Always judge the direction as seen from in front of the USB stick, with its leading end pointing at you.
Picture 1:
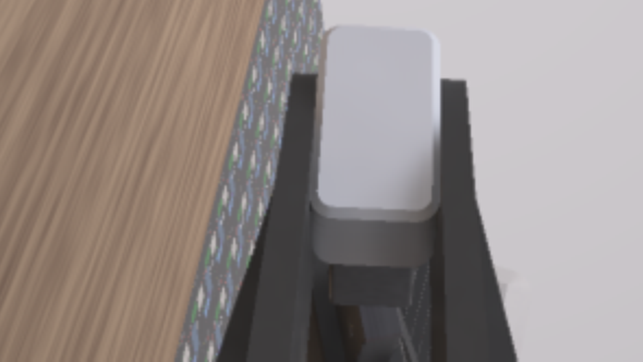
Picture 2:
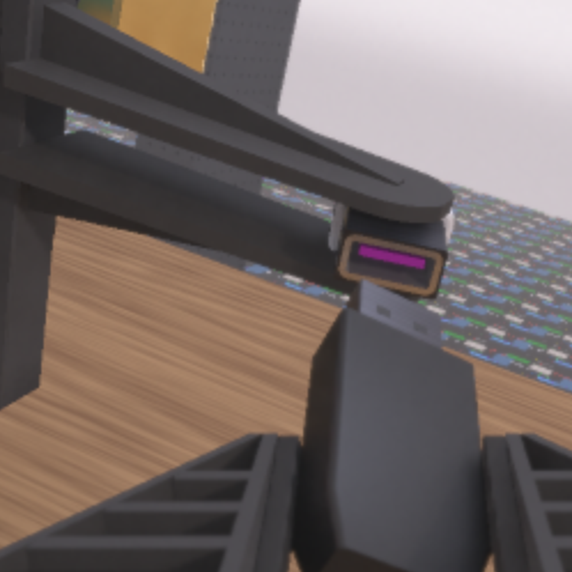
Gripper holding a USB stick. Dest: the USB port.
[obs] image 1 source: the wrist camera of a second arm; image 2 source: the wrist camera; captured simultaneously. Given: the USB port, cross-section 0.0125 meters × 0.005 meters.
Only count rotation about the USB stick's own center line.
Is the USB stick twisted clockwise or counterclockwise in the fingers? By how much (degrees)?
counterclockwise, 28.3°

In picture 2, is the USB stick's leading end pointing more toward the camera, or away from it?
away

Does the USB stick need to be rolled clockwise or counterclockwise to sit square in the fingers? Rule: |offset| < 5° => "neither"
clockwise
